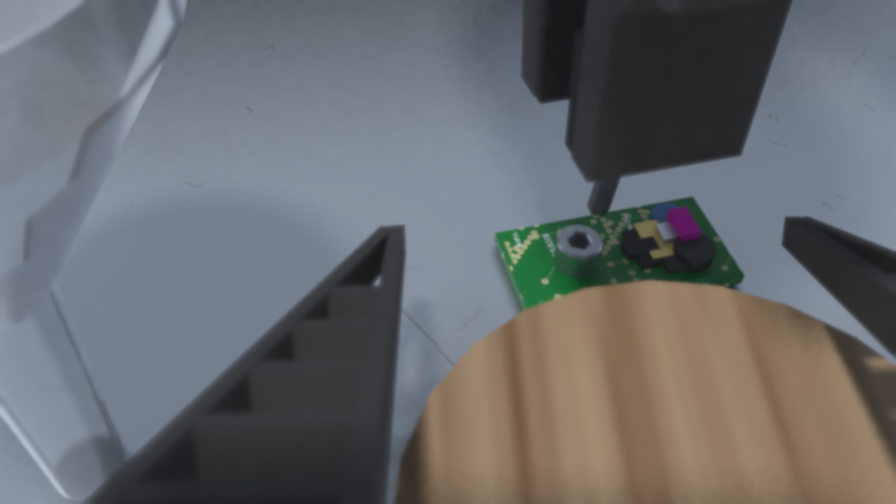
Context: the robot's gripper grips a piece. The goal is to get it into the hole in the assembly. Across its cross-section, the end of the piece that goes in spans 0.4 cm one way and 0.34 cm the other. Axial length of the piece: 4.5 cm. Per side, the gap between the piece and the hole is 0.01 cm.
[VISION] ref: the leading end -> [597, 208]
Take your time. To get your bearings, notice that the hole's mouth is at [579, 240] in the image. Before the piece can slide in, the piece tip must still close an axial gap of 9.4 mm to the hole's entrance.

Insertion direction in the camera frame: [-0.01, 0.68, 0.73]
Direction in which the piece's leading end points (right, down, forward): [-0.05, 0.55, 0.83]
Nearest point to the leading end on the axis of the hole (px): [586, 203]
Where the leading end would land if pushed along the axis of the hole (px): [590, 245]
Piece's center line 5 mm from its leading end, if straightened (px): [601, 188]
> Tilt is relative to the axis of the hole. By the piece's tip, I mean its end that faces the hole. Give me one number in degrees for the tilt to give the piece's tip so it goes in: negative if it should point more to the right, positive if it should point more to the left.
-4.5°
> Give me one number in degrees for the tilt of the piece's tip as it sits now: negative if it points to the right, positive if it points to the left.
+4.5°
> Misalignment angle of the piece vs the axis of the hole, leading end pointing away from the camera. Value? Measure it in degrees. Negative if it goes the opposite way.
8.5
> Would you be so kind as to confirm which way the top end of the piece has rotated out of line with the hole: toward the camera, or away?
Toward
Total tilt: 9.6°
